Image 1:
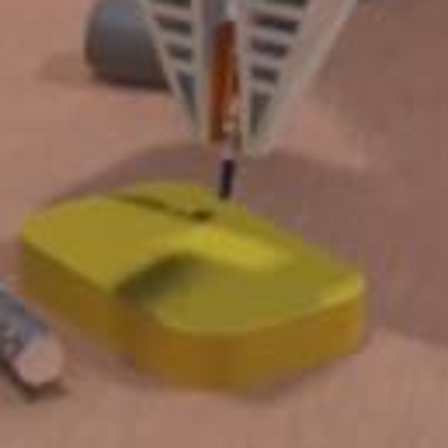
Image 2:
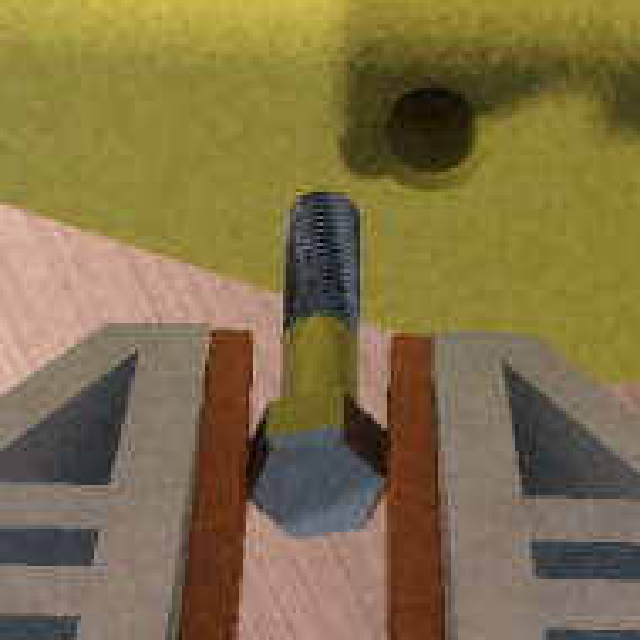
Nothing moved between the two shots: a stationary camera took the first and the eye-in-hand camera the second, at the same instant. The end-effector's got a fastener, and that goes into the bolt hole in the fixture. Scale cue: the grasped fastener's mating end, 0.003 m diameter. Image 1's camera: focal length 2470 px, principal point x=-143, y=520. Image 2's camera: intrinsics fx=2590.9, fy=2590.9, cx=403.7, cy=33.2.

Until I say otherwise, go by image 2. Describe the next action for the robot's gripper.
Swing the fastener's rear end 7° toward the camera, pivoting on its tip. Move the fastener 4.4 mm right and 2.1 mm toward the camera. Then push it straight in.
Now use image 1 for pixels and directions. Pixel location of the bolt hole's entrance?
x=198, y=212
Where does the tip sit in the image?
x=224, y=199
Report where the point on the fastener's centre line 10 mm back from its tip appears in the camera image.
x=230, y=150
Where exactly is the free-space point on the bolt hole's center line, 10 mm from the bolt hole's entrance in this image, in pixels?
x=201, y=166
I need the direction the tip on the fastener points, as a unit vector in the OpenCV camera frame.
[-0.06, 0.91, 0.42]
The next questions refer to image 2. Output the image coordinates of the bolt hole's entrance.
x=432, y=135
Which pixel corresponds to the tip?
x=323, y=218
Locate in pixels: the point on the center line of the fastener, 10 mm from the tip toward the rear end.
x=319, y=370
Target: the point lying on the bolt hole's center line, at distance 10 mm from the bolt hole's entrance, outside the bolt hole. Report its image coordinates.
x=438, y=247
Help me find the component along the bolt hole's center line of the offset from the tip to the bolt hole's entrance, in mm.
3.4
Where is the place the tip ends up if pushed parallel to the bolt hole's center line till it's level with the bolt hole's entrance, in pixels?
x=325, y=182
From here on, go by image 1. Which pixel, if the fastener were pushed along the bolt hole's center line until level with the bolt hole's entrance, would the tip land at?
x=223, y=214
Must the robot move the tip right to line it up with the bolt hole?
No
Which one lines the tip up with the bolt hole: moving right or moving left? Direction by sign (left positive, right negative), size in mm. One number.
+4.9
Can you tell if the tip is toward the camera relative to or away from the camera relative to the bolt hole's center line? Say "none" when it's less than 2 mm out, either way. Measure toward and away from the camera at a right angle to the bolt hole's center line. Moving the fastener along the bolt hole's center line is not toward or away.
none
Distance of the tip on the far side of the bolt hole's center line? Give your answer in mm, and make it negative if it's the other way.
-0.4
